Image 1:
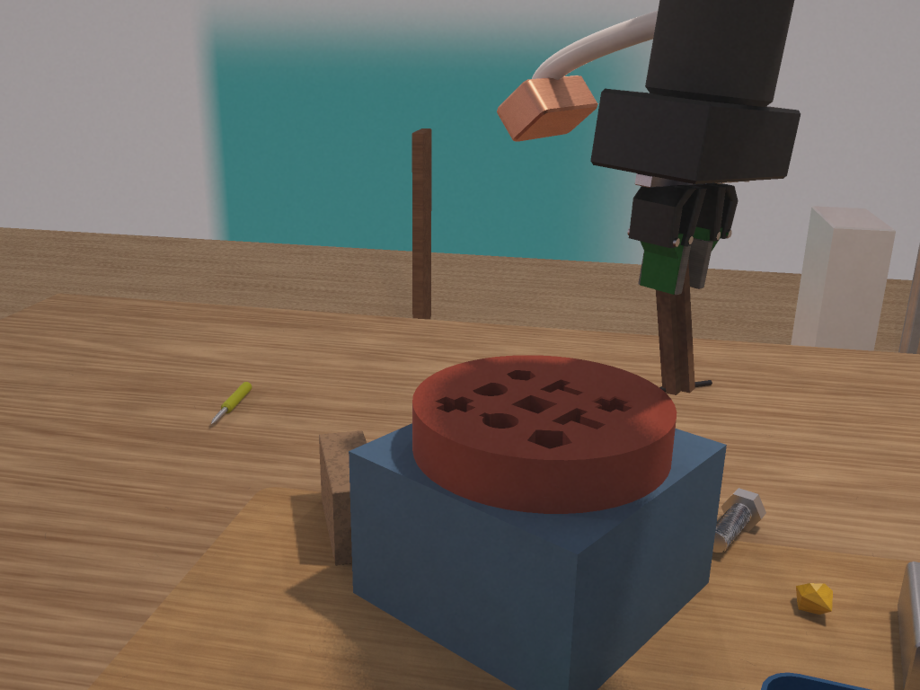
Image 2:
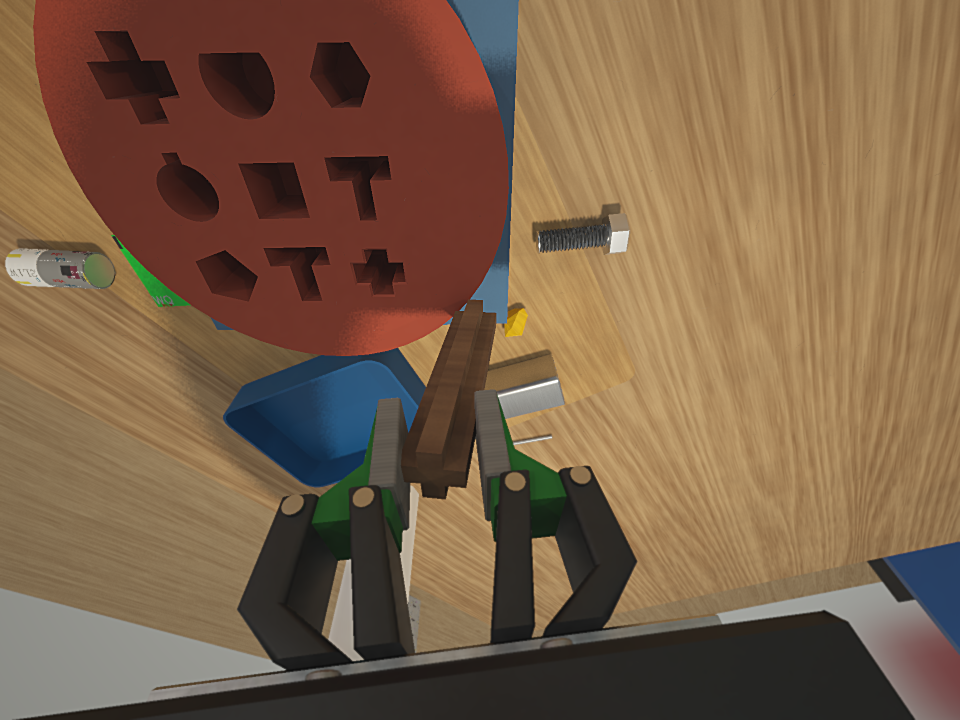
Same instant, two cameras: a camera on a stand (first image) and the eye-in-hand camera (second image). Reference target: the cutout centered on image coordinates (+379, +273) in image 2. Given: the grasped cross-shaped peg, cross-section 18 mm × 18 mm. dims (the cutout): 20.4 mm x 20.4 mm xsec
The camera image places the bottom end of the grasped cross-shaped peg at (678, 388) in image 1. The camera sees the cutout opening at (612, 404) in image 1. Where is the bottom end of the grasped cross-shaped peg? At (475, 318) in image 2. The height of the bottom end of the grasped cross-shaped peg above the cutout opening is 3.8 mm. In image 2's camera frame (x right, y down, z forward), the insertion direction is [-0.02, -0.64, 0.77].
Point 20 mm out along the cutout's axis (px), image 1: (615, 371)
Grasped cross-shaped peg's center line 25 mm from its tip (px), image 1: (676, 349)
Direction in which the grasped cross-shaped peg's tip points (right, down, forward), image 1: [0.15, 0.91, 0.38]
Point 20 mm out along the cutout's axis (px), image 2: (369, 298)
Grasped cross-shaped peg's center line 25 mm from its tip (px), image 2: (467, 349)
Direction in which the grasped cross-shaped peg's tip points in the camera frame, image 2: [0.13, -0.56, 0.82]
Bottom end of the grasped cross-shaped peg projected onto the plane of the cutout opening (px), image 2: (475, 313)
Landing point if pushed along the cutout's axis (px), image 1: (677, 394)

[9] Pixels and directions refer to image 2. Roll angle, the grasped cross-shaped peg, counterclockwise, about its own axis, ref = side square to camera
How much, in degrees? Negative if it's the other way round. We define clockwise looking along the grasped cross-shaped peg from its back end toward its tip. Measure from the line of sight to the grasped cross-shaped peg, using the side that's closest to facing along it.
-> +15

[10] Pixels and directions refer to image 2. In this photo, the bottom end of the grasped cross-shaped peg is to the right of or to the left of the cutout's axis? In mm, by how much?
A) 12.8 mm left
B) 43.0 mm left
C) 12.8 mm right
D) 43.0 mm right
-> D

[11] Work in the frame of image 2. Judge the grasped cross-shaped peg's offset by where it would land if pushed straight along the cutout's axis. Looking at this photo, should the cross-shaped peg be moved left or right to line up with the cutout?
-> It should be moved left.

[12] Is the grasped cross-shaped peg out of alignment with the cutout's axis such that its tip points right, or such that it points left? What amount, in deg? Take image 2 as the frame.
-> 9 degrees right

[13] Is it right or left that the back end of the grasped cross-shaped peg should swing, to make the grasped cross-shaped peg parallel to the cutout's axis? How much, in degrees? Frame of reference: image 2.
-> 9 degrees right

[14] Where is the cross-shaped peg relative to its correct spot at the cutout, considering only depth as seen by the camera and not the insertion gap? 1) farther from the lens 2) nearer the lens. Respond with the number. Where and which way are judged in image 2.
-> 1

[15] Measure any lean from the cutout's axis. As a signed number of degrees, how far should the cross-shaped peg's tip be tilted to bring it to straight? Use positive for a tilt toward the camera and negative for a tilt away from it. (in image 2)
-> +3°

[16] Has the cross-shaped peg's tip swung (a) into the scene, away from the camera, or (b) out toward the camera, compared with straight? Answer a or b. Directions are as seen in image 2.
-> a
